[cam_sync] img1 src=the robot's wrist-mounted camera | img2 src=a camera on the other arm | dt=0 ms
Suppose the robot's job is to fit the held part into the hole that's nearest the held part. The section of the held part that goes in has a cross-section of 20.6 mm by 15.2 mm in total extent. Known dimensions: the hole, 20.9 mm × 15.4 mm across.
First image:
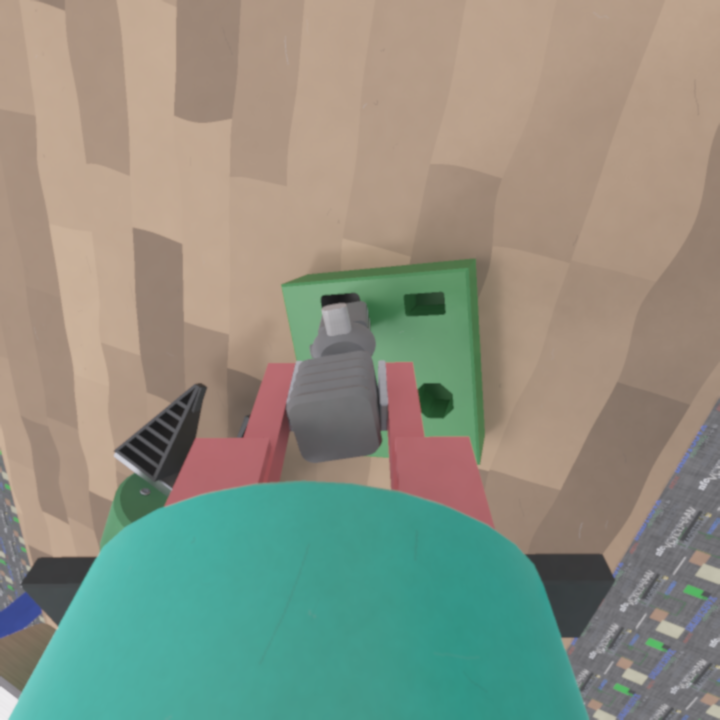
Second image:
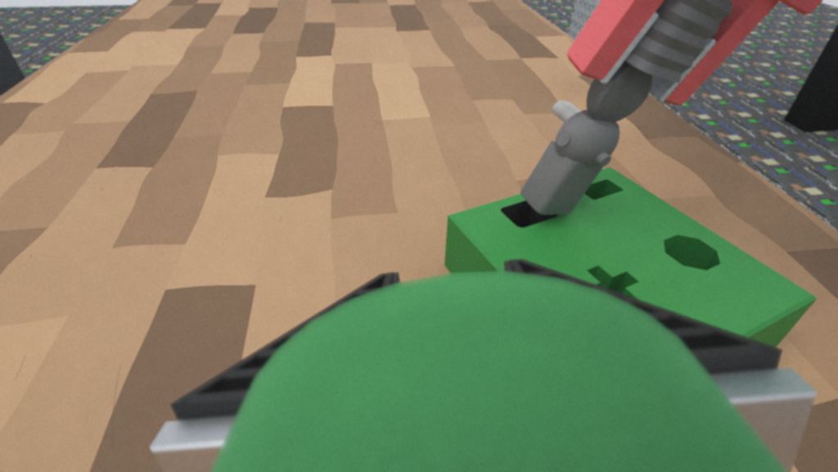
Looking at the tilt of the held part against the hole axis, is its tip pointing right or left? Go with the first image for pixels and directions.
Left

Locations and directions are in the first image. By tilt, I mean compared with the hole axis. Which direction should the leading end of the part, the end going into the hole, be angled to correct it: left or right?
right

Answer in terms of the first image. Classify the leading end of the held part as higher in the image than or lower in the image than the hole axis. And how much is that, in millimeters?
Lower, 2.5 mm

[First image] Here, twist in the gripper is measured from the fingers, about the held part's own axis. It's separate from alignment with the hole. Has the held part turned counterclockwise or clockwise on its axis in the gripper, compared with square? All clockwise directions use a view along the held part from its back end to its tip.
Counterclockwise

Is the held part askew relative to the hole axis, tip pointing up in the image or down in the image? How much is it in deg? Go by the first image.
Up, 5°

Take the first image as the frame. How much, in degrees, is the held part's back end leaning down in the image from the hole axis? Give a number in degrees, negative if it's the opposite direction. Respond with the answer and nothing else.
5
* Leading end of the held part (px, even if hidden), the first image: [347, 318]
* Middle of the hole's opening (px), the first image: [341, 309]
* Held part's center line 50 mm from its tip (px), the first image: [341, 369]
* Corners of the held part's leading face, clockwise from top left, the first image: [323, 307], [364, 300], [370, 328], [330, 335]
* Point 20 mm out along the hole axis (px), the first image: [323, 320]
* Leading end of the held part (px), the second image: [544, 203]
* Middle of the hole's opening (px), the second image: [528, 212]
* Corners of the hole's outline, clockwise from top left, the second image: [498, 208], [537, 196], [560, 215], [519, 229]
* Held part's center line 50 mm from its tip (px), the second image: [618, 92]
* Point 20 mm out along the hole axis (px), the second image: [537, 171]
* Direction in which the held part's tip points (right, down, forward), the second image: [-0.36, 0.73, 0.58]
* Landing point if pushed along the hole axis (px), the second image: [542, 213]
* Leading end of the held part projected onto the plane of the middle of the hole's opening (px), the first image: [351, 315]
